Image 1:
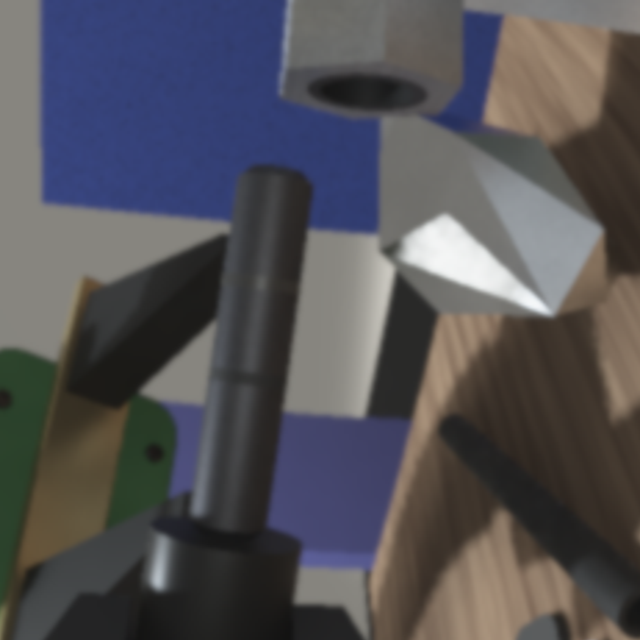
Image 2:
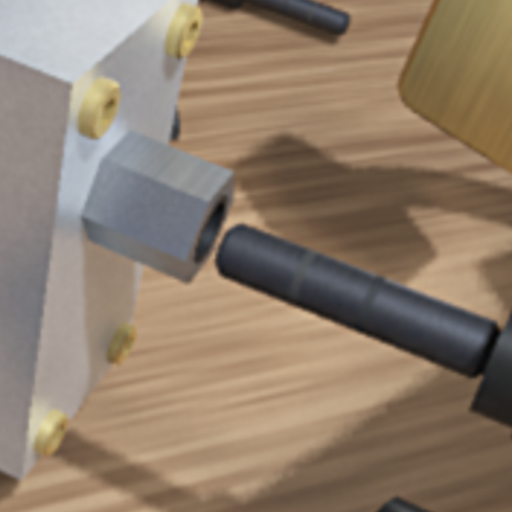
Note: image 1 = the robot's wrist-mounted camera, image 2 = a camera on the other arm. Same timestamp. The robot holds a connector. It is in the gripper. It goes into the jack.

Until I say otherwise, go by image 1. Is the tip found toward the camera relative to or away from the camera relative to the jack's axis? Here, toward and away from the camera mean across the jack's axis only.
Away
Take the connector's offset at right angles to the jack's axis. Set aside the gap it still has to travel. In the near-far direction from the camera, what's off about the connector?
It's too far from the camera.
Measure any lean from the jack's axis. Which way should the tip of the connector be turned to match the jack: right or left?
Left
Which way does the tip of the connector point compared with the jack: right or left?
Right
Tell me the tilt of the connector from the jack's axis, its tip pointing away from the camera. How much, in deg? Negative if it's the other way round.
-1
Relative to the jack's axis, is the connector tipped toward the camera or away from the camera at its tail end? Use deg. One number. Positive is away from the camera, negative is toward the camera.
+1
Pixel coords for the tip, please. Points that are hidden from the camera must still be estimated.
(277, 170)
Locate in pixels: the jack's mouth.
(367, 92)
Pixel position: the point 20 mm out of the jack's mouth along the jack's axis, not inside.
(348, 366)
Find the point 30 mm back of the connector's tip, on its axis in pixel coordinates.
(226, 534)
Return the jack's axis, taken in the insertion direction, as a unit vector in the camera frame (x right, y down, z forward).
[0.08, -0.97, 0.23]
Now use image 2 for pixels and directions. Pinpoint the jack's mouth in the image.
(211, 229)
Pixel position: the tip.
(223, 246)
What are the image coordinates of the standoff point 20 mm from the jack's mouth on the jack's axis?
(368, 296)
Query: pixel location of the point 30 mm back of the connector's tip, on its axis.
(493, 354)
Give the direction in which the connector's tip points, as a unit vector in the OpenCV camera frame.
[-0.86, -0.38, 0.33]
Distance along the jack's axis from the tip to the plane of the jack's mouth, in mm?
4 mm
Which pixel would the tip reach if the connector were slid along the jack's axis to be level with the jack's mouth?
(187, 231)
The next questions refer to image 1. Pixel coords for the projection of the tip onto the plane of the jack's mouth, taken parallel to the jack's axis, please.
(281, 118)
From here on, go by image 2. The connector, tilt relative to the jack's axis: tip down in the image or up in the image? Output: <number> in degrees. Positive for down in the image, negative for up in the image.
+1
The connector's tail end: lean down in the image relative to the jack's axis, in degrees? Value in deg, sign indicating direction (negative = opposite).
-1
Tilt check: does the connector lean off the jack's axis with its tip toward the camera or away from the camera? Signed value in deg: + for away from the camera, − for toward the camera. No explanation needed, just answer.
+3
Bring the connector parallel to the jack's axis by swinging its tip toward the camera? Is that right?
Yes
